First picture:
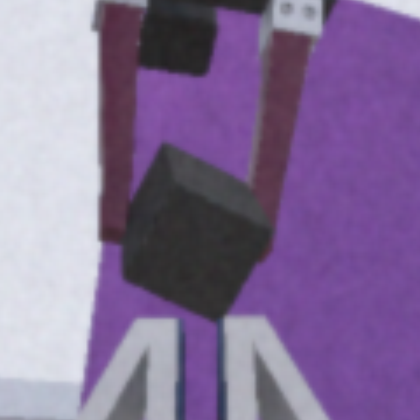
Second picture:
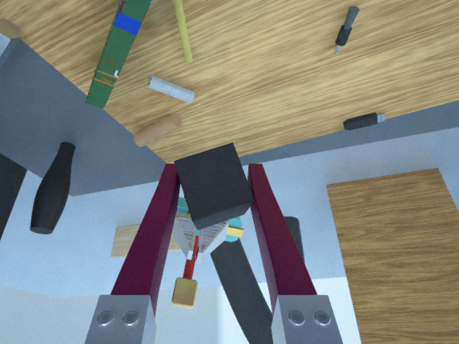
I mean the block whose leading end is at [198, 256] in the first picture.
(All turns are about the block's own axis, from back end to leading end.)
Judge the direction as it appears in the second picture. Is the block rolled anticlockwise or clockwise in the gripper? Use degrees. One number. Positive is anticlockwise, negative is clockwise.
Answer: +18.4

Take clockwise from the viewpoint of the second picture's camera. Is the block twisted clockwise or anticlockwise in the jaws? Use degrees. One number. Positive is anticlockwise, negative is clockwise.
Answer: +18.4

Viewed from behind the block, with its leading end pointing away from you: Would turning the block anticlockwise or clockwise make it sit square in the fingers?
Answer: Clockwise

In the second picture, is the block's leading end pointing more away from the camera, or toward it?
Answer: Away

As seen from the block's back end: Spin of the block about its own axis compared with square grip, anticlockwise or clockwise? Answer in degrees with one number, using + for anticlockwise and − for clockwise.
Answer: +18.4
